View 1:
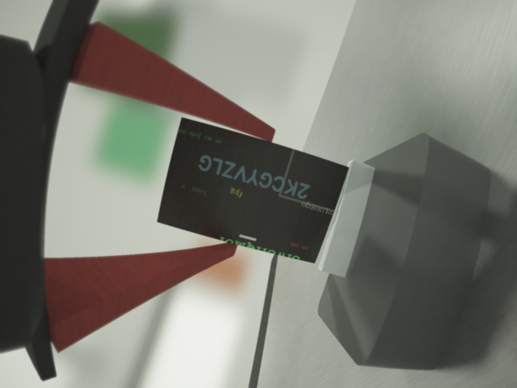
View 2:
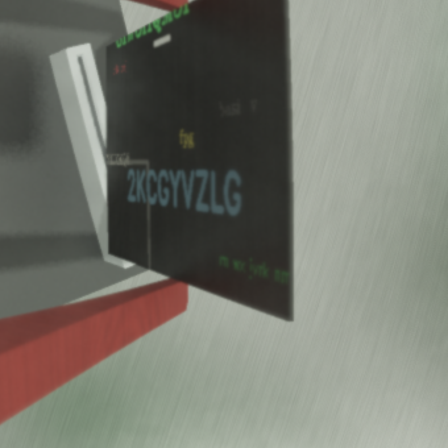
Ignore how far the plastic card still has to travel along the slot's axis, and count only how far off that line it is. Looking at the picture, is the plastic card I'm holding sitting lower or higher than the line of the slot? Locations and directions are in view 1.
lower

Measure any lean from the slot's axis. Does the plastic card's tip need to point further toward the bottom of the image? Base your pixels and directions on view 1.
Yes

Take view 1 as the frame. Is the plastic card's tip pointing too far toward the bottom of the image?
No

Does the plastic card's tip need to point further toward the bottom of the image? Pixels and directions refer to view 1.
Yes

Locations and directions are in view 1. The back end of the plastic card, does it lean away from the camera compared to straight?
No

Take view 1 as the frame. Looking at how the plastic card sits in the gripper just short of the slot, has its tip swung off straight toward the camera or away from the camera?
Its tip has swung 5° away from the camera.

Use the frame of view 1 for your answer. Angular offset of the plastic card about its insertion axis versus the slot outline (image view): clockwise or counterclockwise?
clockwise
